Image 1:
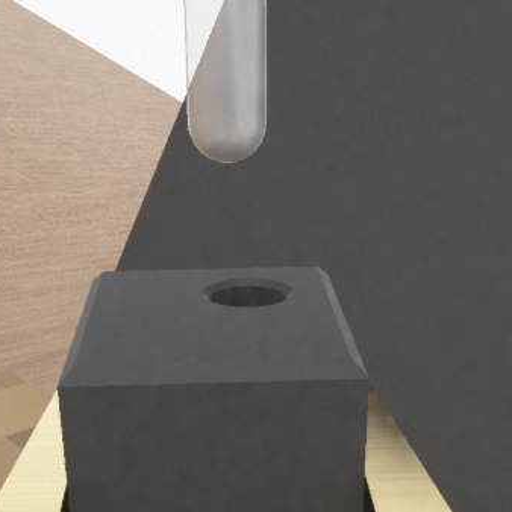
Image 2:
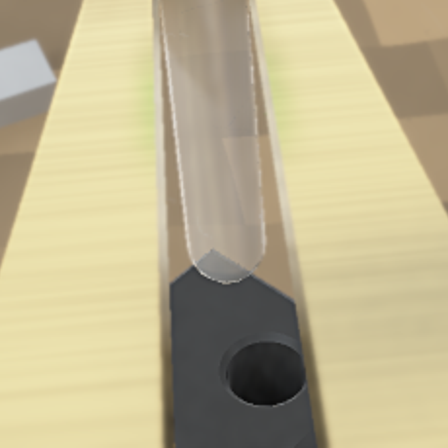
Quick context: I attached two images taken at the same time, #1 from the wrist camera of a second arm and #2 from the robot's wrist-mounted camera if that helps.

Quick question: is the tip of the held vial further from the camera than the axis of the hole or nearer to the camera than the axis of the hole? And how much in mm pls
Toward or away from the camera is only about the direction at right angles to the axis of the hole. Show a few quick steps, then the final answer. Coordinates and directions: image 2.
Image 2: tip at (229, 270), hole at (265, 368)
Image 1: tip at (228, 161), hole at (247, 292)
Let g be the gap along the axis, d the offset away from image 2's camera, and s the offset to the right in image 2
s ≈ -3.3 mm
In image 2 it looks 10.8 mm out along the axis: 0.66 g + 0.75 d + 0.01 s = 10.8
In image 1 it looks 14.9 mm out along the axis: 0.95 g + 0.21 d + 0.23 s = 14.9
Solving: g = 16.5 mm, d = -0.1 mm
So: nearer, 0.1 mm
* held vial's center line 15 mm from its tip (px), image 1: (225, 21)
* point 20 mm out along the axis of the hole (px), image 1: (245, 126)
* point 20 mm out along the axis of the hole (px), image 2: (256, 244)
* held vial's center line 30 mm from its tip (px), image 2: (208, 56)
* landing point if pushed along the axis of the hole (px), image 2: (238, 371)
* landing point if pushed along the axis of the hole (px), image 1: (230, 298)
